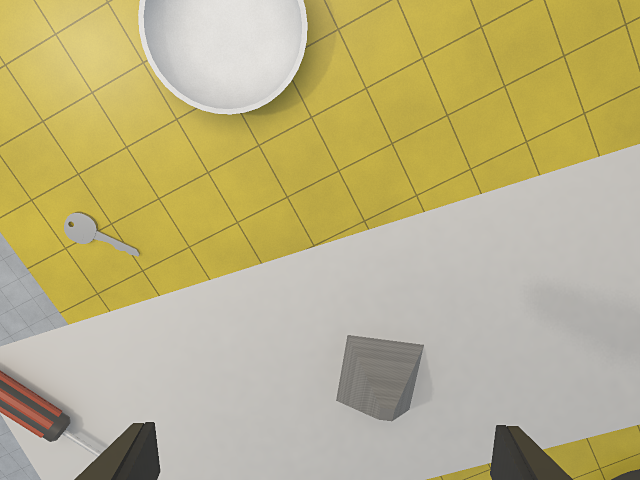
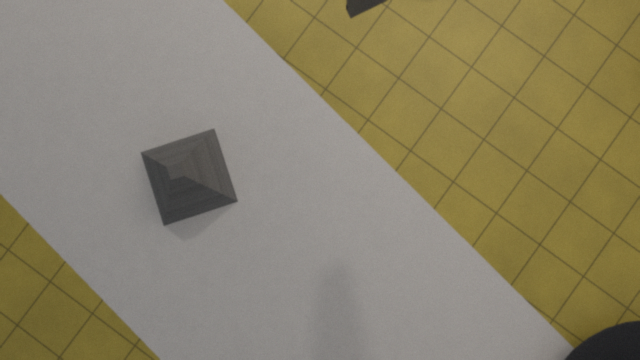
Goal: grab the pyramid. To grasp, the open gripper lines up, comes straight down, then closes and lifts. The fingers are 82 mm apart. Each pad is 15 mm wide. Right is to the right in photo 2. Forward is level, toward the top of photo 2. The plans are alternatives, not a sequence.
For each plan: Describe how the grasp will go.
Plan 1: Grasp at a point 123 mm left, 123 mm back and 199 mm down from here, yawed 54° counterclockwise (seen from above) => The fingers miss it, and close on air.
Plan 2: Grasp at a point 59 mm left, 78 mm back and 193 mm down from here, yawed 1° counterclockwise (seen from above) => The fingers miss it, and close on air.
